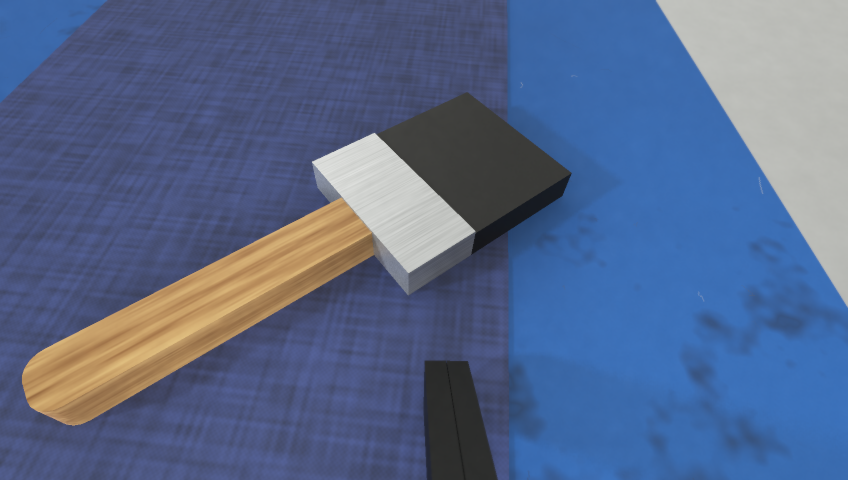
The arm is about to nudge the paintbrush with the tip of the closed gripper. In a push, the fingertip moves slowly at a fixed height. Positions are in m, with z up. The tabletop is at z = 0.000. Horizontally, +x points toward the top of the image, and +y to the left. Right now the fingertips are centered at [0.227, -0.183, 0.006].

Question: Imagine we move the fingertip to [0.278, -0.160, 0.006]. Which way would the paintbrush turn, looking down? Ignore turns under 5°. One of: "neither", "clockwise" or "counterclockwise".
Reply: neither
